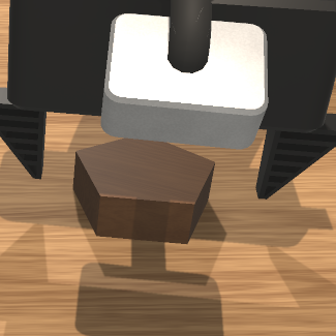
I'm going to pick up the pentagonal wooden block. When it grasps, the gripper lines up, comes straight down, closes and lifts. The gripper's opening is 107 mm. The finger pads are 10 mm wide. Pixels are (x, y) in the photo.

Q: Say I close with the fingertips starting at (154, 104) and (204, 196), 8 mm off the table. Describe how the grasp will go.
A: A finger hits the pentagonal wooden block on the way in.
